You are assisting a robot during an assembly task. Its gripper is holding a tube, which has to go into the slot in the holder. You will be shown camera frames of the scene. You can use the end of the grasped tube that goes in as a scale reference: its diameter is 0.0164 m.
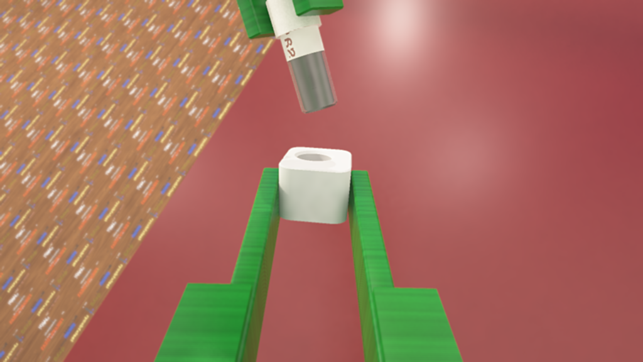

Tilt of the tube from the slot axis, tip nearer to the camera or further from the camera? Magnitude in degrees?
nearer, 2°
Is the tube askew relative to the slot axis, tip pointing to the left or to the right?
right
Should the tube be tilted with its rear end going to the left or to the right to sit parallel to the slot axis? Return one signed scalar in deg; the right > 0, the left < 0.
+19
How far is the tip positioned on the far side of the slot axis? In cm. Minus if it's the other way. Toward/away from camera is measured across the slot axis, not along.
-0.56
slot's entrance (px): [314, 155]
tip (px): [320, 108]
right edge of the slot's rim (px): [331, 156]
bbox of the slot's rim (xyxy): [296, 151, 331, 160]
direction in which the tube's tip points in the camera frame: [0.27, 0.92, 0.28]
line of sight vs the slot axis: 75°
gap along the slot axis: 2.33 cm
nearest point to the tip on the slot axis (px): [316, 106]
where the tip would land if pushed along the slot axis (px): [317, 158]
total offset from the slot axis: 0.59 cm
